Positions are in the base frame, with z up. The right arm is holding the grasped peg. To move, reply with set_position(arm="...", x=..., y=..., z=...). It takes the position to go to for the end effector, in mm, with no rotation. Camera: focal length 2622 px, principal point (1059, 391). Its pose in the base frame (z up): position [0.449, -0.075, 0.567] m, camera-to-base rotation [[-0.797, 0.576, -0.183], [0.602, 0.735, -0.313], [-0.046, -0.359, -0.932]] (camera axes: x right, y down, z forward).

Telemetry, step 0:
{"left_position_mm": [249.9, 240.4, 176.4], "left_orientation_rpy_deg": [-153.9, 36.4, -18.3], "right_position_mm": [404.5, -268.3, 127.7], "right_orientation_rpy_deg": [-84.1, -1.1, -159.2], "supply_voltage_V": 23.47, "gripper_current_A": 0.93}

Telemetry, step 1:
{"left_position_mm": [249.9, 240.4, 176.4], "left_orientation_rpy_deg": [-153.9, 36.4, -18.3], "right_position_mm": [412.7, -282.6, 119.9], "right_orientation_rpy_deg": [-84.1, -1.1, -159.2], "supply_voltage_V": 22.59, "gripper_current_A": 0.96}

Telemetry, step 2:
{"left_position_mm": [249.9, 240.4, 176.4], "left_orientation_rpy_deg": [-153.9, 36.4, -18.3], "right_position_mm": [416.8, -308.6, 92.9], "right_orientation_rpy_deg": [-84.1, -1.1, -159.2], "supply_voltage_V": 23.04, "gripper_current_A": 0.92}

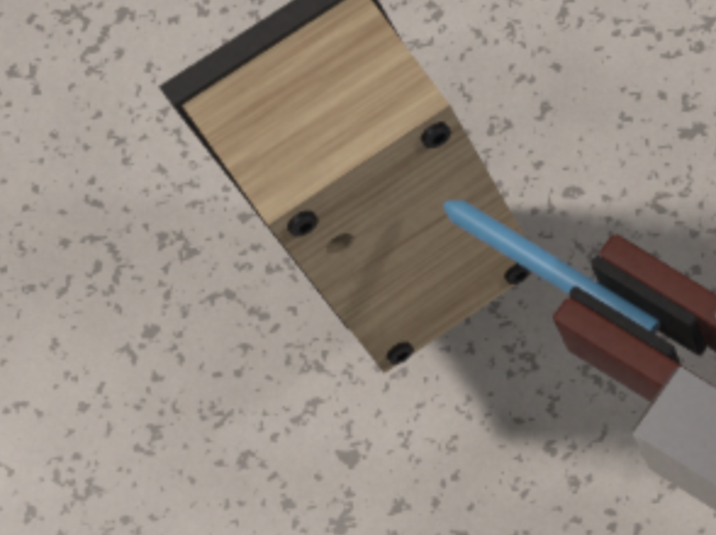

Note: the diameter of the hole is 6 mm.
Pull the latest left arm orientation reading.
[-153.9, 36.4, -18.3]
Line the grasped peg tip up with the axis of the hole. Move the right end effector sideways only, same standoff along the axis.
set_position(arm="right", x=438.7, y=-308.6, z=89.8)
